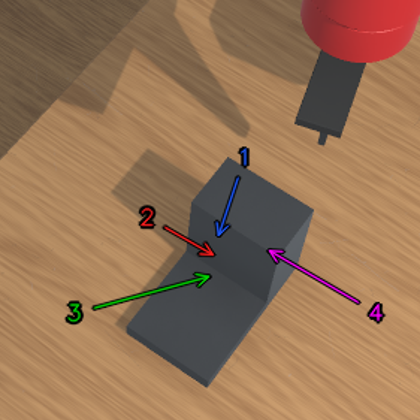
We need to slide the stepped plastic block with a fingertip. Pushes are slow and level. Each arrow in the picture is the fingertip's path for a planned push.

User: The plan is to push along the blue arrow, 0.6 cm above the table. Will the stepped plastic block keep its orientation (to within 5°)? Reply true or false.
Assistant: false
